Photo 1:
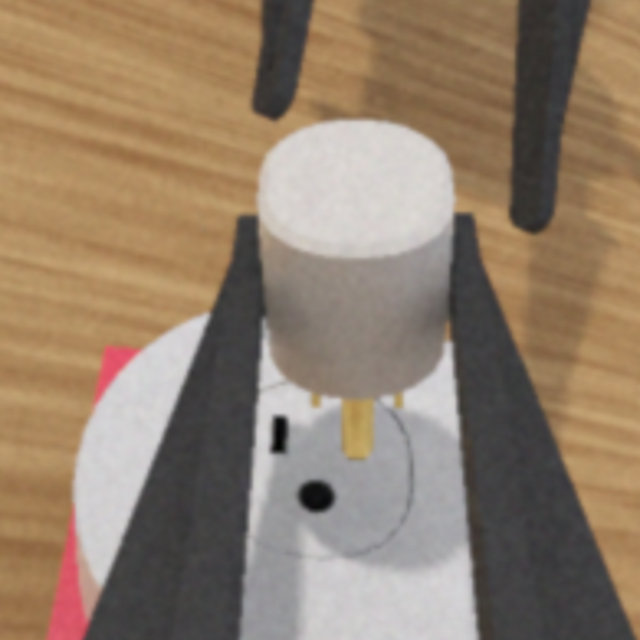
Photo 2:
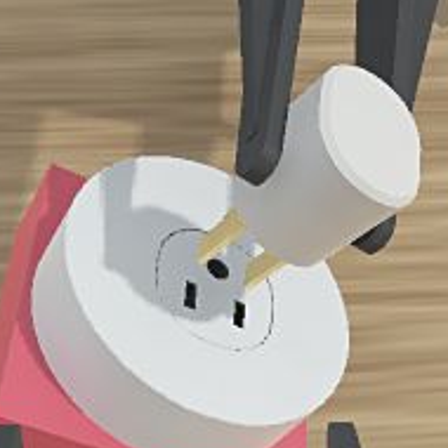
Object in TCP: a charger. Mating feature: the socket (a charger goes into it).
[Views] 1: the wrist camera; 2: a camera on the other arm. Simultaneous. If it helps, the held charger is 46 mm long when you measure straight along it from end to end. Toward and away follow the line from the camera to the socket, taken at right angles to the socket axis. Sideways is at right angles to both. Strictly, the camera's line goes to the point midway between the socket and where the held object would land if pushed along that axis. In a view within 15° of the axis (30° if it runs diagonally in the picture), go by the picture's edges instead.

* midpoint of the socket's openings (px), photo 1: (317,464)
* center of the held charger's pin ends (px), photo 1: (357,419)
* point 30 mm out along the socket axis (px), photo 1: (341,347)
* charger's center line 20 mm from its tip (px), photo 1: (356,324)
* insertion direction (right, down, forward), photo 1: [-0.15, 0.71, 0.69]
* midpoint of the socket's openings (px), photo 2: (216,288)
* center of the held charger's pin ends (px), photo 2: (226,246)
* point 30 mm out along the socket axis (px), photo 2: (285,205)
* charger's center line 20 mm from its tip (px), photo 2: (285,201)
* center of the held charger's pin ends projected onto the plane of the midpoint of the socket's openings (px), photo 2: (198,280)
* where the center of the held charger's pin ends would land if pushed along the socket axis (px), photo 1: (346,467)
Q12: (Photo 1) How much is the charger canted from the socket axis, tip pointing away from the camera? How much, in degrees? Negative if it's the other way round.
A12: -5.4
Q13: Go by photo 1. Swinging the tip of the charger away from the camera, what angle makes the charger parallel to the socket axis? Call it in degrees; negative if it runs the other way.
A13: 5.4
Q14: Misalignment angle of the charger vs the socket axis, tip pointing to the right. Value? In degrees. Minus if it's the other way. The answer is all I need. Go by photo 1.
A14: 9.0
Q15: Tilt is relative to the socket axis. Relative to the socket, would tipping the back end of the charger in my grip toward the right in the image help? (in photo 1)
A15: Yes
